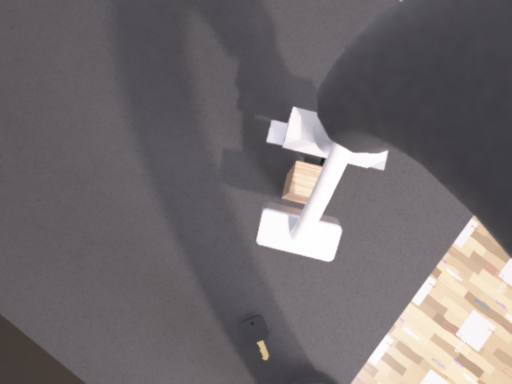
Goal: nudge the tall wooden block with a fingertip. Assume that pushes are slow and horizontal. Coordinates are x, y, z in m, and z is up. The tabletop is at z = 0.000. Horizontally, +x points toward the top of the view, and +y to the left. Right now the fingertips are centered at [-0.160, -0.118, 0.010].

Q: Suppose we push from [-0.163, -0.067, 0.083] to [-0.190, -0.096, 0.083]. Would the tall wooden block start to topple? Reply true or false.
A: true
